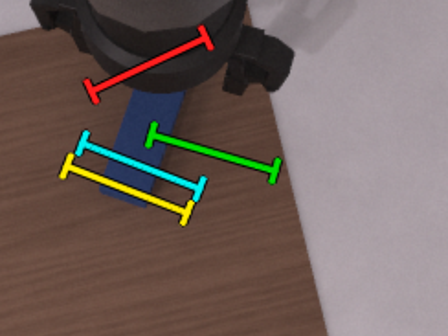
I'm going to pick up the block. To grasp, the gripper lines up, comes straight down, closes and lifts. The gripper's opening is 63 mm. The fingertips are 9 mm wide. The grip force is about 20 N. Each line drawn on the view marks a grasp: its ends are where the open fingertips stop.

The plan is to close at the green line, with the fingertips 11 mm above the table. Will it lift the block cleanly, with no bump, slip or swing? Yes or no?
No
